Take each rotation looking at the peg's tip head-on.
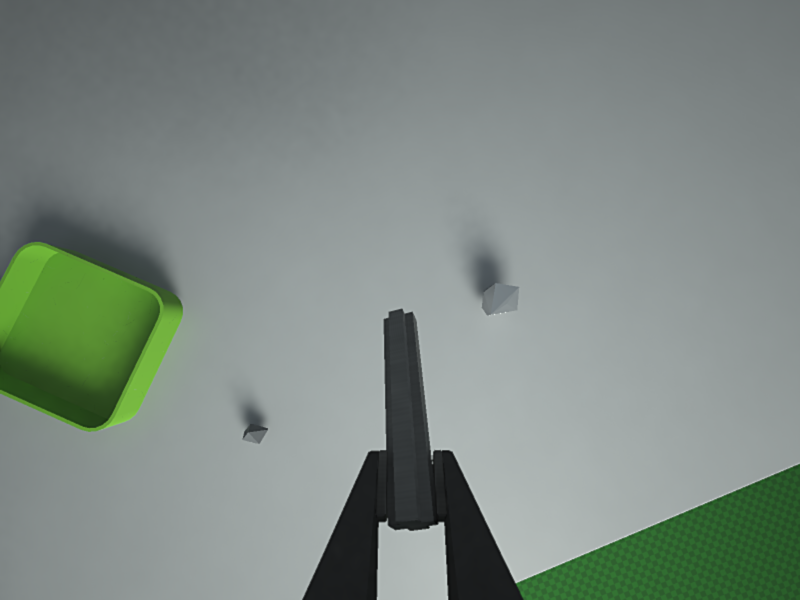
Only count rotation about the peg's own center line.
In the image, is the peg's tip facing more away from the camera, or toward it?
Away
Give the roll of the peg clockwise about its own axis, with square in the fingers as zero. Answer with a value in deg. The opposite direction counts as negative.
16
